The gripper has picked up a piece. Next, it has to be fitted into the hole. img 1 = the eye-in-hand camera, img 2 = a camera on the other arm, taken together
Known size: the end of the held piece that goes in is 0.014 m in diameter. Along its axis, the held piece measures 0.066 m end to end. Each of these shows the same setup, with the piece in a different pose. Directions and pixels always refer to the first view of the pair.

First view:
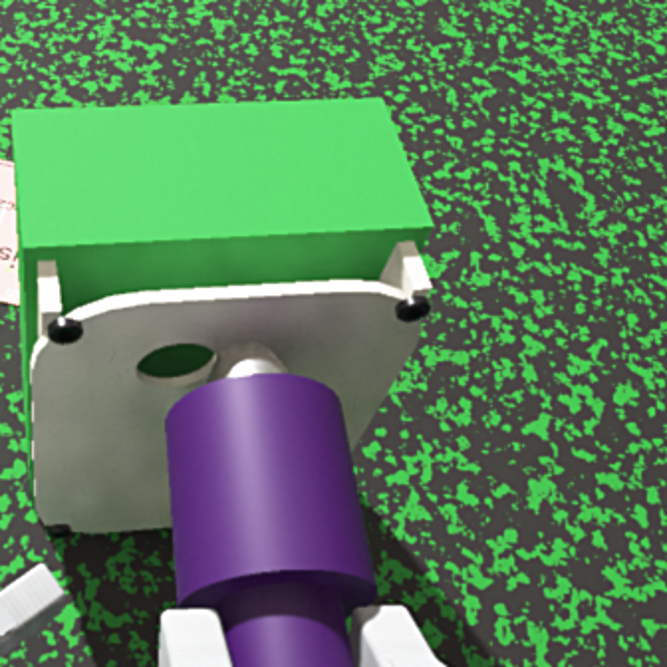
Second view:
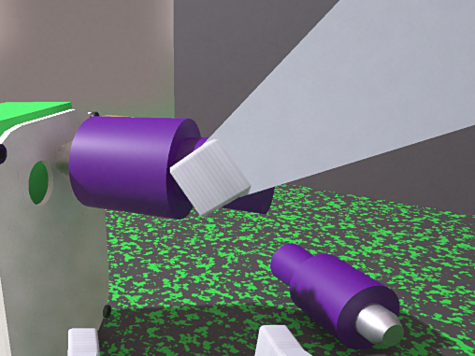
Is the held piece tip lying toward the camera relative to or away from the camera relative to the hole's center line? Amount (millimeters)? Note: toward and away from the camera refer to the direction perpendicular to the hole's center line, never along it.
2.3 mm toward

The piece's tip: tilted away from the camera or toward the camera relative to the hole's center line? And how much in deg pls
1° away
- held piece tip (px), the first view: [244, 357]
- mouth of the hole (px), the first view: [176, 366]
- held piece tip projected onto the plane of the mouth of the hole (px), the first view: [241, 345]
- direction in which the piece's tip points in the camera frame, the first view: [-0.04, -0.83, 0.55]
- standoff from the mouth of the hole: 2.4 mm

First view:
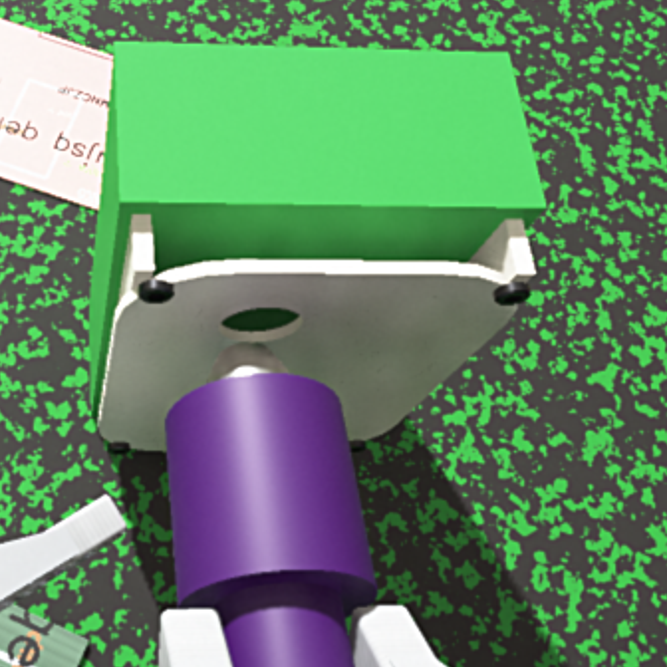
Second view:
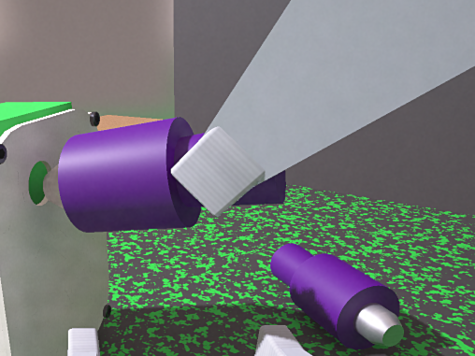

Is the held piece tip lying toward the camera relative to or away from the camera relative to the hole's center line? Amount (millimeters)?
0.9 mm toward

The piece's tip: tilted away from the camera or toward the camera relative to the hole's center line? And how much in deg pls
10° away
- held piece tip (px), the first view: [244, 357]
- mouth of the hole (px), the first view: [260, 325]
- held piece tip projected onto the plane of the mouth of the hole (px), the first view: [241, 325]
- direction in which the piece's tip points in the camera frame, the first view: [-0.04, -0.83, 0.55]
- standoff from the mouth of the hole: 6.0 mm

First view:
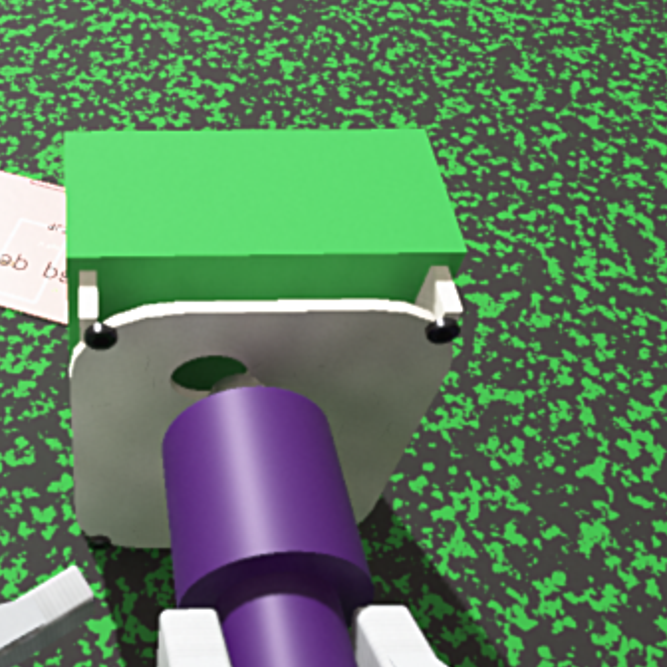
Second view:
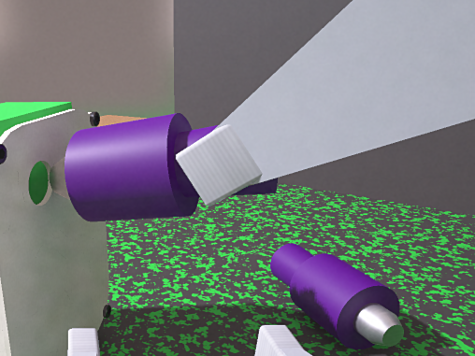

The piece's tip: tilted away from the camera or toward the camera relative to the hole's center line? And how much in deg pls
9° away
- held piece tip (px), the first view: [236, 392]
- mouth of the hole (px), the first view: [209, 378]
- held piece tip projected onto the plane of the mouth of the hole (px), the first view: [234, 377]
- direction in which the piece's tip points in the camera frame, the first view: [-0.05, -0.70, 0.71]
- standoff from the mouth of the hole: 3.3 mm

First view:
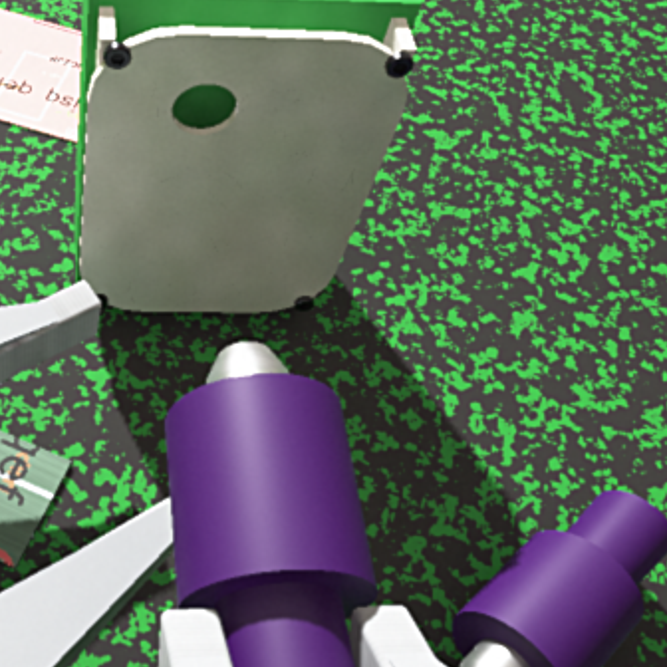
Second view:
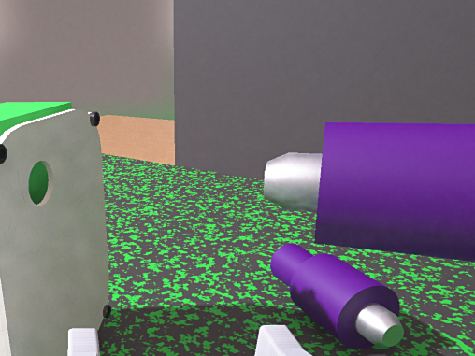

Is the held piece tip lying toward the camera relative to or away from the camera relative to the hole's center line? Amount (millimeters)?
5.7 mm toward

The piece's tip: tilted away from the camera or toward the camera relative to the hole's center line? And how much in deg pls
0°
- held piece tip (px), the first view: [244, 357]
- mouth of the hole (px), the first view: [204, 110]
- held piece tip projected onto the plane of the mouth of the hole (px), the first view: [209, 88]
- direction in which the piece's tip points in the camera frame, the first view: [-0.04, -0.83, 0.55]
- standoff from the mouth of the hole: 67.6 mm

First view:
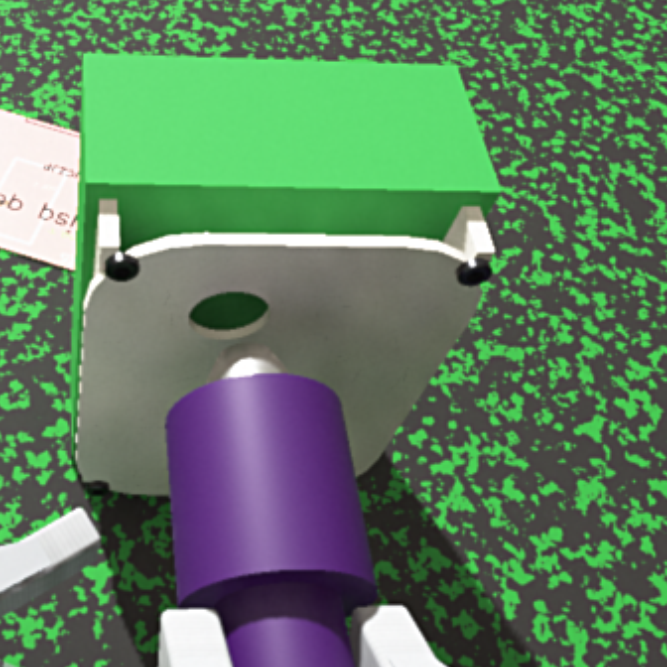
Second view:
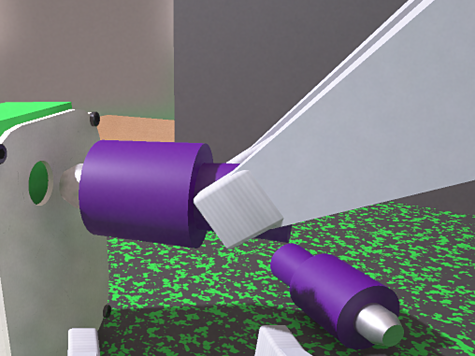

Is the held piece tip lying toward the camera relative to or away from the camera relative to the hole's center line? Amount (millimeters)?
1.0 mm away

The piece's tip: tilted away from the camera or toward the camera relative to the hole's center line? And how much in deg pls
0°
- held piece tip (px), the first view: [244, 357]
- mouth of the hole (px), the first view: [229, 316]
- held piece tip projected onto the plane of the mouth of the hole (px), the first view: [239, 318]
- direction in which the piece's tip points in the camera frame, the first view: [-0.04, -0.83, 0.55]
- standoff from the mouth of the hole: 8.2 mm

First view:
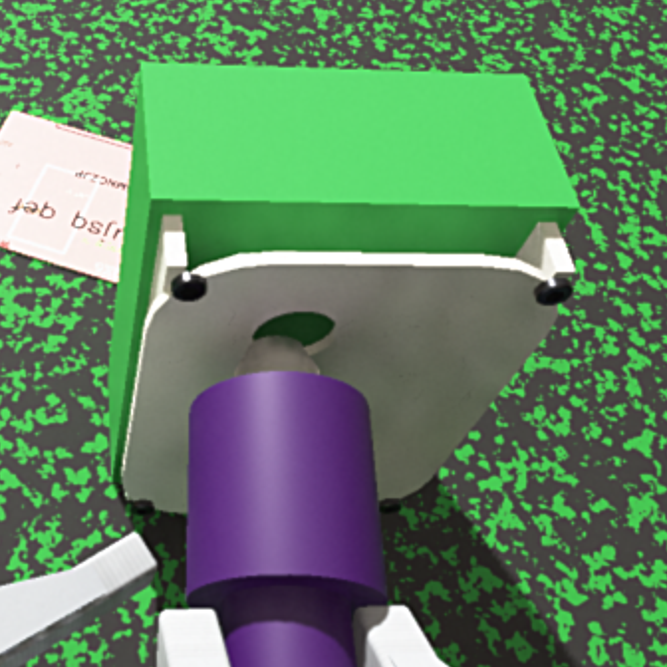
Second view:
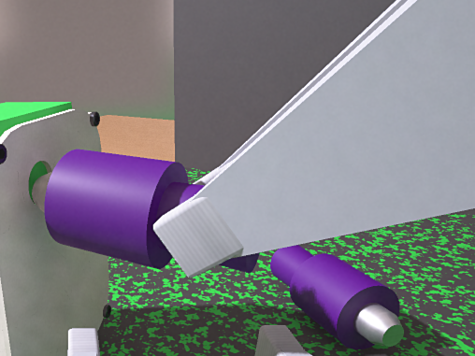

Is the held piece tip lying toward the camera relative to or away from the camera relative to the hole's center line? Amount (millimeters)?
0.4 mm away

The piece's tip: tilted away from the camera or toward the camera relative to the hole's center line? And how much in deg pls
2° toward
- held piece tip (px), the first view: [275, 350]
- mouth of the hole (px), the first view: [294, 336]
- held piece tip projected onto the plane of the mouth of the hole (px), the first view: [274, 340]
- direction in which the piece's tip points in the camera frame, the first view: [0.05, -0.86, 0.51]
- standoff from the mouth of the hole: 1.9 mm
